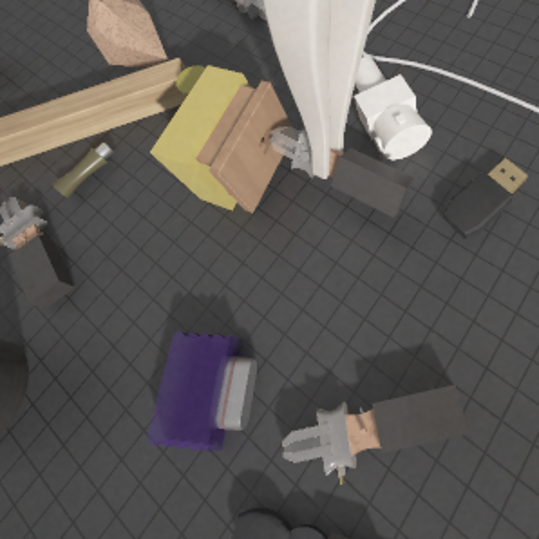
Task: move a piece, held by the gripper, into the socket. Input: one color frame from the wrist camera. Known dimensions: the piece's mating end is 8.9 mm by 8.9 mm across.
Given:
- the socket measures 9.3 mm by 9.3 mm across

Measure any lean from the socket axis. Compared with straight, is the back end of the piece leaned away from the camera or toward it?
Away from the camera
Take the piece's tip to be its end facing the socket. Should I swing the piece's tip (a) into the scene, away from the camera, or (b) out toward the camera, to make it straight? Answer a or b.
a
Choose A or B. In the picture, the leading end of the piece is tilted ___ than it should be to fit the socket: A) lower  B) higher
B
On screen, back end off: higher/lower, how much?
Lower, 9°
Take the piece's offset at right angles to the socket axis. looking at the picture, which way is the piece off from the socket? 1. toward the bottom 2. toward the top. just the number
2
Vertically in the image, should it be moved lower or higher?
Lower
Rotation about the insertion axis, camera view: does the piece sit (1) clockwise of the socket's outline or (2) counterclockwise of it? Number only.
1
